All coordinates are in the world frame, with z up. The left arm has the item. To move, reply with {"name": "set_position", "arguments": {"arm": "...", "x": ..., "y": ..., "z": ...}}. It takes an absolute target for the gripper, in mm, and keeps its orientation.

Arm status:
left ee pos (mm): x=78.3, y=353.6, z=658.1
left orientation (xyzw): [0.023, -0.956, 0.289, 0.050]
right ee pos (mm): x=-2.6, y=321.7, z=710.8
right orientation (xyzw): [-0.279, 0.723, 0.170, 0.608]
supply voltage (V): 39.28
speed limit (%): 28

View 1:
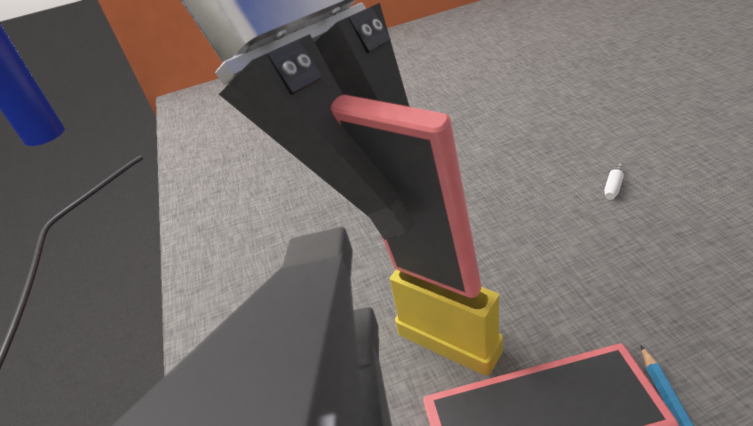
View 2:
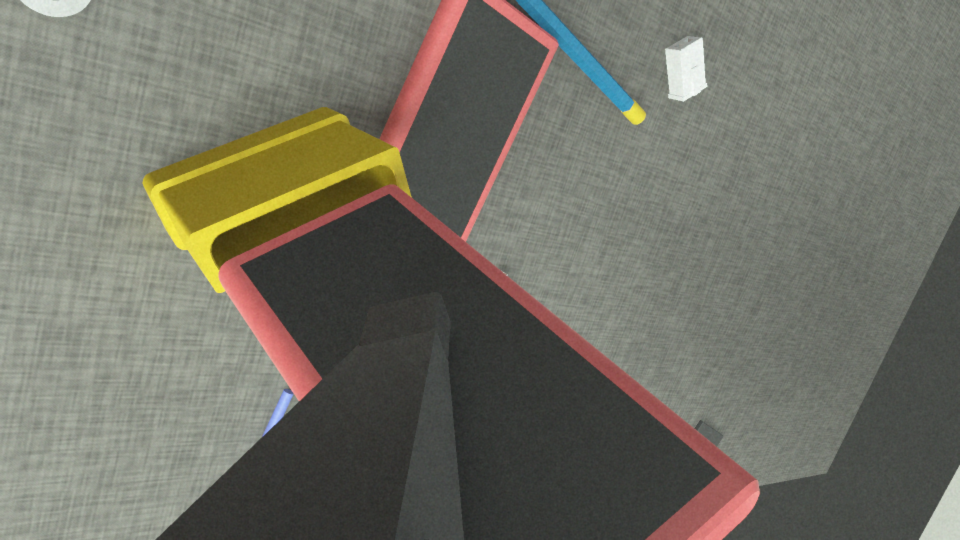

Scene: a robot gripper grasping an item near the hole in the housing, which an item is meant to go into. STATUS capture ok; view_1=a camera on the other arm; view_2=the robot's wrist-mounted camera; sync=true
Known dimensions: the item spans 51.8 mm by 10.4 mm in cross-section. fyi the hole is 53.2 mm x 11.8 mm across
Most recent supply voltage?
39.28 V
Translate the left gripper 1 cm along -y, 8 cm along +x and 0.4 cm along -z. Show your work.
Now at x=78.3, y=353.6, z=658.1
Move by x=80.0, y=-10.0, z=-4.0
x: 78.3 + 80.0 = 158.3
y: 353.6 - 10.0 = 343.6
z: 658.1 - 4.0 = 654.1
So: {"name": "set_position", "arguments": {"arm": "left", "x": 158.3, "y": 343.6, "z": 654.1}}
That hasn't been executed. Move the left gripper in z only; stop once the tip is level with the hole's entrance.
{"name": "set_position", "arguments": {"arm": "left", "x": 78.3, "y": 353.6, "z": 650.3}}
